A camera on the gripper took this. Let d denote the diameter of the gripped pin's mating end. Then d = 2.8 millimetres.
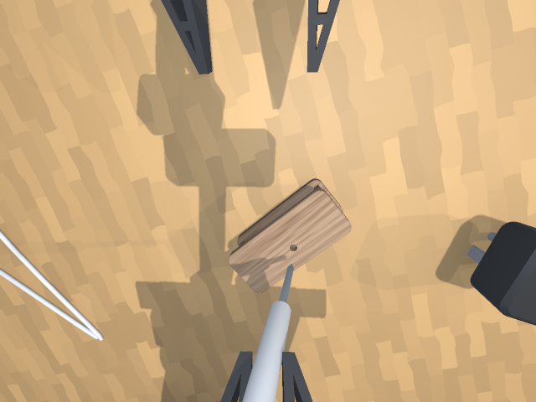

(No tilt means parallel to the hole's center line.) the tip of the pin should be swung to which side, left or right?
left

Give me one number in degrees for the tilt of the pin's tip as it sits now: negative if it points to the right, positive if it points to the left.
-6°

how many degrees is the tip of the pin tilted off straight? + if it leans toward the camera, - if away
-3°

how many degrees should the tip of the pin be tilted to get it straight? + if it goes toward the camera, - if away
+3°

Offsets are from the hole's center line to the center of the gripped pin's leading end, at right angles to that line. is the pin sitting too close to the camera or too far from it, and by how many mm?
too far from the camera, 3.0 mm

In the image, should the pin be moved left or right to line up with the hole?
Right

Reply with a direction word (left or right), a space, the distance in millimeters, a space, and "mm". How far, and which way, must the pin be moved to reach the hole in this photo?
right 0.8 mm

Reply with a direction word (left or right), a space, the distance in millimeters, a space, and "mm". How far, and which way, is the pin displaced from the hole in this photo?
left 0.8 mm
